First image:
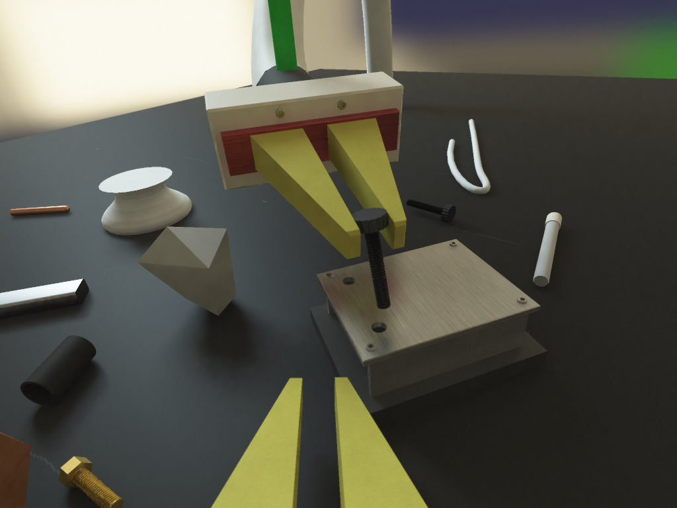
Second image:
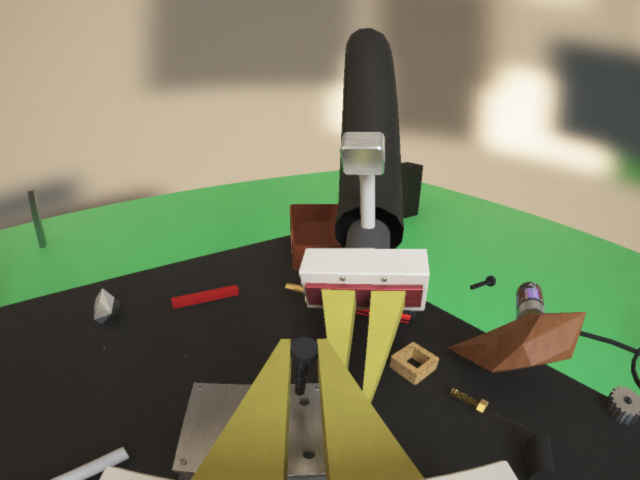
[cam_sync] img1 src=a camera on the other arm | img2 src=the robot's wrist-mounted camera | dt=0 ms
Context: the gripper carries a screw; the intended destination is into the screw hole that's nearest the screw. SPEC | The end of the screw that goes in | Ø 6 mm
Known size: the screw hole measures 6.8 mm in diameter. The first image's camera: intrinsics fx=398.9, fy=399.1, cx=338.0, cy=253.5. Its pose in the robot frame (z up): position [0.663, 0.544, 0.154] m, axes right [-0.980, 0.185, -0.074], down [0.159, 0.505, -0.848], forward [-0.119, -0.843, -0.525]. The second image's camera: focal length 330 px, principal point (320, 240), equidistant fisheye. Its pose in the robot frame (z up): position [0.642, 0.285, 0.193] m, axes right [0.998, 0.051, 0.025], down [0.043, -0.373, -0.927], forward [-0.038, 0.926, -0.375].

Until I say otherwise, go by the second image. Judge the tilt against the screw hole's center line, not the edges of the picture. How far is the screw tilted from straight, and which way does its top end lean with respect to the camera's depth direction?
9.3 degrees, top end toward the camera
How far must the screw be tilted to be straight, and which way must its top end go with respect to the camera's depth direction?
9.3 degrees, top end away from the camera
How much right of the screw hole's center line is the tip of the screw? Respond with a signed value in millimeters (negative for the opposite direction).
-2.9
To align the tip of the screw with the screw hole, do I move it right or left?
Right
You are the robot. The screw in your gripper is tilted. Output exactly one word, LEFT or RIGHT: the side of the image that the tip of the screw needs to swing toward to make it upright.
RIGHT
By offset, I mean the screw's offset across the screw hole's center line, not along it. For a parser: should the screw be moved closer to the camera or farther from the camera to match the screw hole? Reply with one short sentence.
It should be moved farther from the camera.
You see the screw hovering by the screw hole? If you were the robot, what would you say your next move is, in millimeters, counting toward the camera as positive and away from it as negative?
-0.9 mm
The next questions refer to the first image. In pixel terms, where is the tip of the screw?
(383, 305)
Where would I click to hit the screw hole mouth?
(378, 327)
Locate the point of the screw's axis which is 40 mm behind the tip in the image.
(369, 217)
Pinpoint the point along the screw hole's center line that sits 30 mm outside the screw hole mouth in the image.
(377, 270)
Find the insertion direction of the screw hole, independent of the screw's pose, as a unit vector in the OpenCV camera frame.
[0.07, 0.85, 0.52]
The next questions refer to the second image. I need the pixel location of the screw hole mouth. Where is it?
(304, 401)
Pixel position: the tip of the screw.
(299, 391)
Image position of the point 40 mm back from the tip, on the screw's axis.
(304, 349)
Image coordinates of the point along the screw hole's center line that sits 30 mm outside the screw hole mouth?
(304, 367)
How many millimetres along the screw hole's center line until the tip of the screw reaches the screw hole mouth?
10.4 mm
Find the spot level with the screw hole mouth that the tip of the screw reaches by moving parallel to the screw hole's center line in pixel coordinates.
(299, 402)
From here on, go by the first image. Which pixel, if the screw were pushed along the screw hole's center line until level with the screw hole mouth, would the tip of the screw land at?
(384, 324)
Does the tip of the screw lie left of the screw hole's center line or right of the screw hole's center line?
Right
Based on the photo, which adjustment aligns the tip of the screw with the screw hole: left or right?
Left
